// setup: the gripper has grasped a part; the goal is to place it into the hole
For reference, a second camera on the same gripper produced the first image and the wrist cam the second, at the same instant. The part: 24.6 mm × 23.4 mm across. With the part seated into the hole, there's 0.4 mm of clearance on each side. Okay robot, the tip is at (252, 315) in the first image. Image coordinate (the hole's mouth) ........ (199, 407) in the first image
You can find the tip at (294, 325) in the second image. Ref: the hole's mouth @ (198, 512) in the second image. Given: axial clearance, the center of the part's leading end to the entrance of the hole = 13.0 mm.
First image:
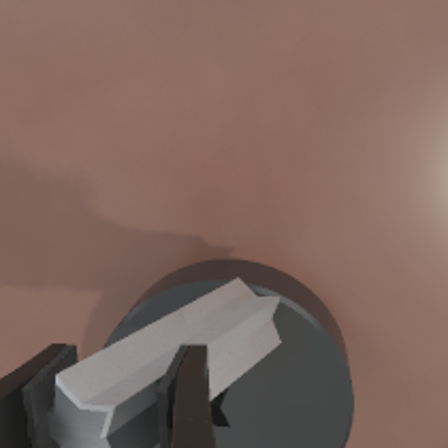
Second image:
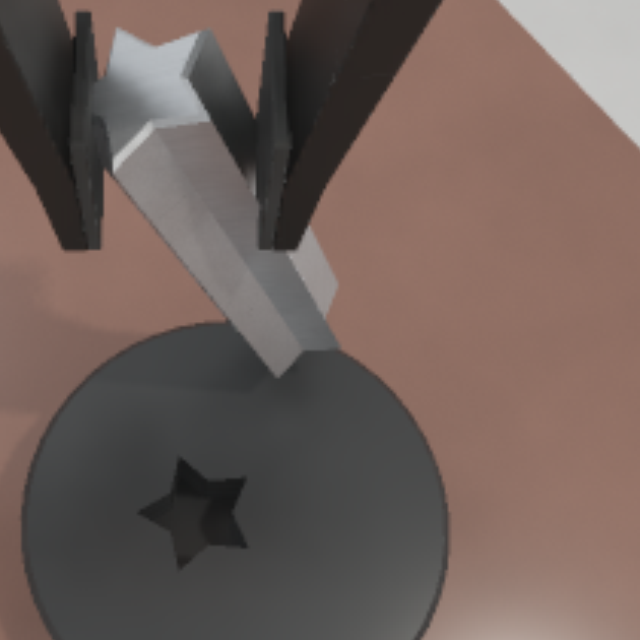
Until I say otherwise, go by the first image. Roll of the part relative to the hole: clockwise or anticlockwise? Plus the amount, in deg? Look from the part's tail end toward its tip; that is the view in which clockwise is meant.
0.0°
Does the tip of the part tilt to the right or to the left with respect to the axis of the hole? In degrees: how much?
20.0° right
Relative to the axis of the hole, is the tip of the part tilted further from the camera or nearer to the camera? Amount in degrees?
6.6° nearer
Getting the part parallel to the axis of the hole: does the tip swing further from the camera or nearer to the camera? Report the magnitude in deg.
6.6° further
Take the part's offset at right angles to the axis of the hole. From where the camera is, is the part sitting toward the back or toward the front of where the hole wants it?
front
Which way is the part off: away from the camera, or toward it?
toward
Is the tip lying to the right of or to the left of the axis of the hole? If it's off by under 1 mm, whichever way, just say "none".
right
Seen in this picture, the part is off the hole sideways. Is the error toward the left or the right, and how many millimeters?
Toward the right, 8.0 mm
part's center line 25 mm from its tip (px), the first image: (215, 340)
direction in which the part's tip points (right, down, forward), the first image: [0.40, -0.34, 0.85]
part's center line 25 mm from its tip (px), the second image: (262, 276)
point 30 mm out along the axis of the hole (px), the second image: (201, 477)
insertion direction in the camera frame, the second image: [0.00, 0.31, 0.95]
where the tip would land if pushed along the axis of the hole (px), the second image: (287, 347)
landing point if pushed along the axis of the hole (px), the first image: (255, 303)
